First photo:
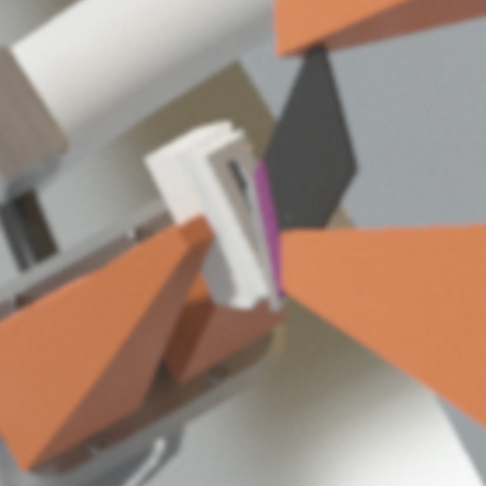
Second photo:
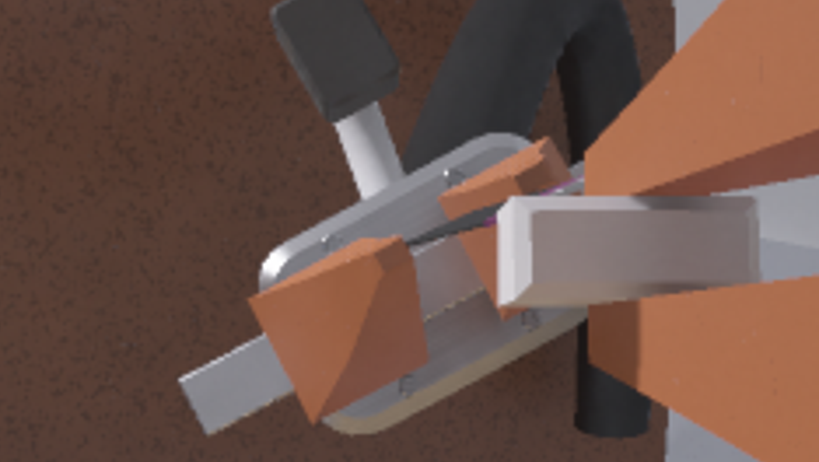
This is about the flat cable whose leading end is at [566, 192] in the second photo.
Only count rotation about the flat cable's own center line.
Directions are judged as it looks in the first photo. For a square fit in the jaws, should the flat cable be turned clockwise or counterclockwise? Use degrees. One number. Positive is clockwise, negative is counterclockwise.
+6
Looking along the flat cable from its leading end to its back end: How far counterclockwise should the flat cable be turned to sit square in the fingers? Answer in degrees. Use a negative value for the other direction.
+6
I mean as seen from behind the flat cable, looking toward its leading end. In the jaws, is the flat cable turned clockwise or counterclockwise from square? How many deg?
6 degrees counterclockwise
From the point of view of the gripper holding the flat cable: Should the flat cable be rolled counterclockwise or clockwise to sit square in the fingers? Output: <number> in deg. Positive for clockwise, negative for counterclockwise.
+6
